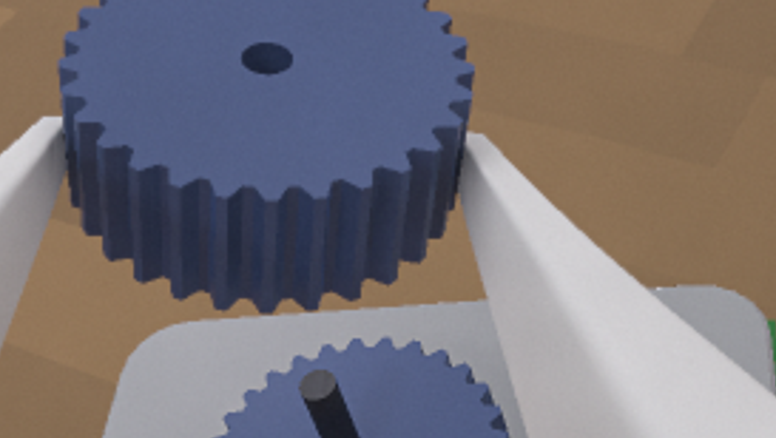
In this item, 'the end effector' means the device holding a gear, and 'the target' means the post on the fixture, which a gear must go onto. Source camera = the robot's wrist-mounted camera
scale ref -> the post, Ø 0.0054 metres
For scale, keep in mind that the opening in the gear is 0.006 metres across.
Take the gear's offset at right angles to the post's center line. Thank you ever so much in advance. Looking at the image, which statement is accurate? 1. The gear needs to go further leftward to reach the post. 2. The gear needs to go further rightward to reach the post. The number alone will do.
1
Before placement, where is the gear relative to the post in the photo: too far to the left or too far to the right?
It's too far to the right.
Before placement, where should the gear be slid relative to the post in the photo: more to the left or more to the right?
It should be slid more to the left.
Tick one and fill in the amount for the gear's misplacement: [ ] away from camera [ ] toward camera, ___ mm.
Toward camera, 2.3 mm
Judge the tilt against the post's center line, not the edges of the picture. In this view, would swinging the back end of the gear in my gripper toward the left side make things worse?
No
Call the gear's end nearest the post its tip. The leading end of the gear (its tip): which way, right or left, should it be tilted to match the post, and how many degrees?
Right, 18°
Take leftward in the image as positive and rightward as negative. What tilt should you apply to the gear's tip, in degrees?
-18°
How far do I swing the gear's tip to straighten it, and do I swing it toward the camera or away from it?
6°, toward the camera
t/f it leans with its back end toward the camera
true
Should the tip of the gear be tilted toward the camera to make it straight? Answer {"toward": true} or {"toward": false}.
{"toward": true}
